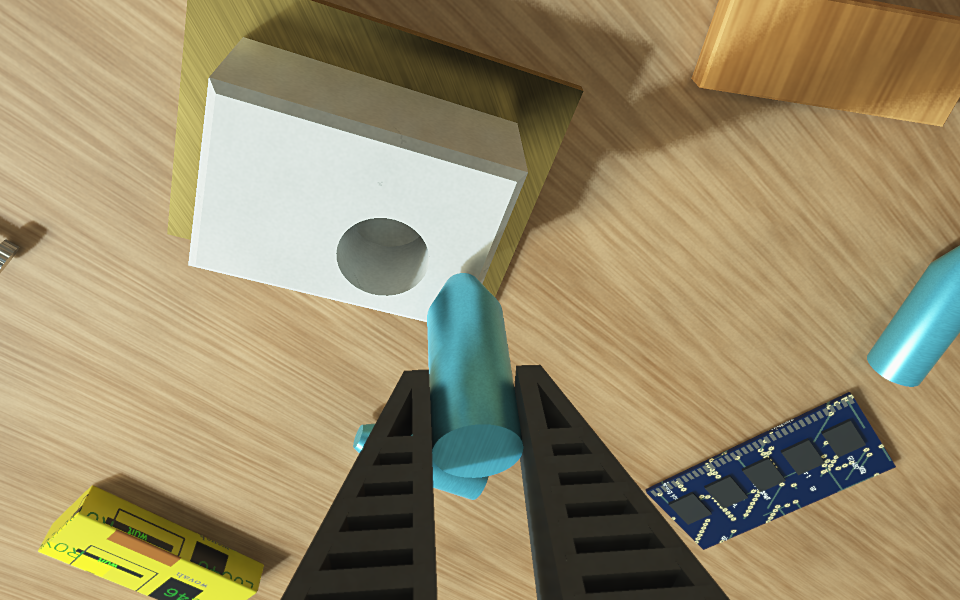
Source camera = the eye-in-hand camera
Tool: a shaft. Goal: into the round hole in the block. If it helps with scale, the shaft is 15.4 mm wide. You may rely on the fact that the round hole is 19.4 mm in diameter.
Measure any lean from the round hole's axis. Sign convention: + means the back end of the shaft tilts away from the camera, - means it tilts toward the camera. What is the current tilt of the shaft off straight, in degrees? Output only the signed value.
+7

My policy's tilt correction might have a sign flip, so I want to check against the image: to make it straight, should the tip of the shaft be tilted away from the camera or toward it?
The tip should be tilted away from the camera.

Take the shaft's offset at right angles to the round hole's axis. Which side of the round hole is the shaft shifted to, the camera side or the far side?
The far side, 4.0 mm.

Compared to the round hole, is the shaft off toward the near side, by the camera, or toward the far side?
Toward the far side, 4.0 mm.

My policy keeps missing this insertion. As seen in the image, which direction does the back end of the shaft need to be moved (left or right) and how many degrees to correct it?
Left, 3 degrees

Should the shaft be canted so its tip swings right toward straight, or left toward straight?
Right

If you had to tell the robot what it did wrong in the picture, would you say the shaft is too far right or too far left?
I'd say it's too far right.

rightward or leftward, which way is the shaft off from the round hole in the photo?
rightward
